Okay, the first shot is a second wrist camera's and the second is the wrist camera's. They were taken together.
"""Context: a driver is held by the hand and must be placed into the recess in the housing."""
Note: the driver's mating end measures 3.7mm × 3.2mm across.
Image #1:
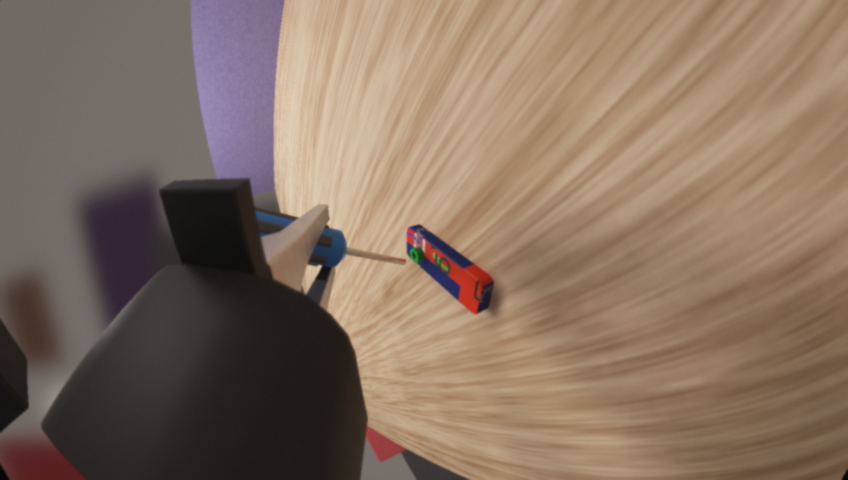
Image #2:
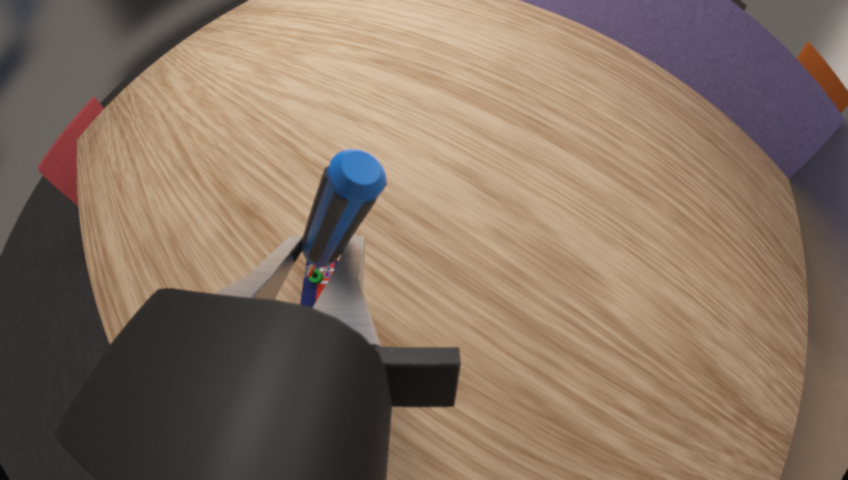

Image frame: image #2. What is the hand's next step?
Tilt the driver's back end 28° left, pivoting on its tip. Shift the driver 1 mm right and 2 mm up in the image. Then guide it straight in.
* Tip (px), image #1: (404, 262)
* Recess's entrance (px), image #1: (414, 255)
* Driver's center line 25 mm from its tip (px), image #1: (367, 254)
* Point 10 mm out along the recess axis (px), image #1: (398, 260)
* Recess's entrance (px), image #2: (314, 275)
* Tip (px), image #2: (309, 274)
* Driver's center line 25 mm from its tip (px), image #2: (315, 261)
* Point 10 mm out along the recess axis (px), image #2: (309, 269)
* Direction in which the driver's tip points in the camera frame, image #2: [-0.47, 0.40, 0.79]
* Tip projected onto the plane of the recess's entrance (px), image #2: (313, 278)
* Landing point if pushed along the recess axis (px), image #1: (415, 258)
